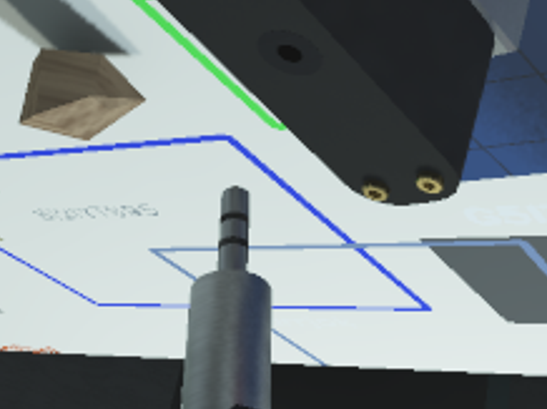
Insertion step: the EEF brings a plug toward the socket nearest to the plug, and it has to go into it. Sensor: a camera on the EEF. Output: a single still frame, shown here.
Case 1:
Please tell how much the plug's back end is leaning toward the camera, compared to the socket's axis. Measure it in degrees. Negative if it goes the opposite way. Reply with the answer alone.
11
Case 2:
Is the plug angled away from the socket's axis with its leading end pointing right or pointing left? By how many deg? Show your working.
Leading end at (236, 192)
20 mm back along its center line: (229, 340)
If it were straight, that would be at (175, 341)
The difference has a component of 48.6 px right
At about 9.07 px/mm, that's 48.6 / 9.07 = 5.4 mm
Its back end leans asin(5.4 / 20) = 16° that way, so its leading end points left
Answer: left, 16°
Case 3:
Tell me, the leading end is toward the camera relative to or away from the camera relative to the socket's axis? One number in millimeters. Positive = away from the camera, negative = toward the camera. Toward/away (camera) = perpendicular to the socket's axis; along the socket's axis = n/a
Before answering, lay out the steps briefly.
Leading end at (236, 192), socket at (289, 53)
Gap along the axis ≈ 23.4 mm
Pushed straight in, it lands at (293, 49)
Its miss has a component of 5.5 px toward the camera
Scale that way ≈ 4.28 px/mm
Offset = 5.5 / 4.28 = 1.3 mm
Answer: -1.3
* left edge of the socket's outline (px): (277, 48)
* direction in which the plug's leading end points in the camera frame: [-0.01, -0.69, 0.72]
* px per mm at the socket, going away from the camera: 4.3
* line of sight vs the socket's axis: 54°
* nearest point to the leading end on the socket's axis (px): (231, 195)
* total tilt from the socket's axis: 19°
